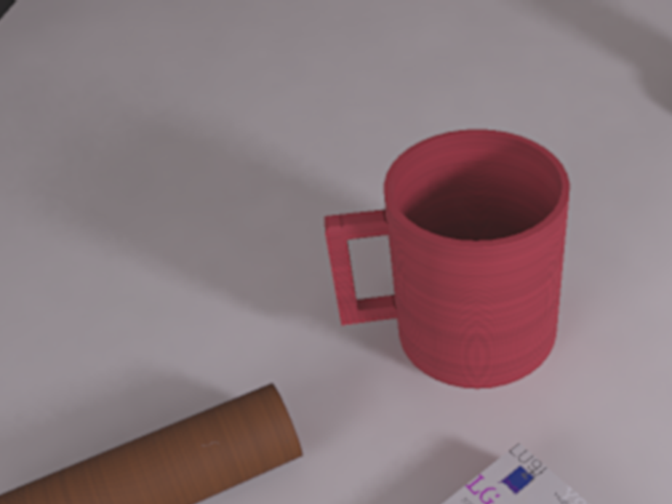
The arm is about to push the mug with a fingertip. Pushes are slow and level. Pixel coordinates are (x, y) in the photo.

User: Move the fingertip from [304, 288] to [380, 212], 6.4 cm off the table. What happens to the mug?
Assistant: It slides, and turns clockwise by about 40° (seen from above).
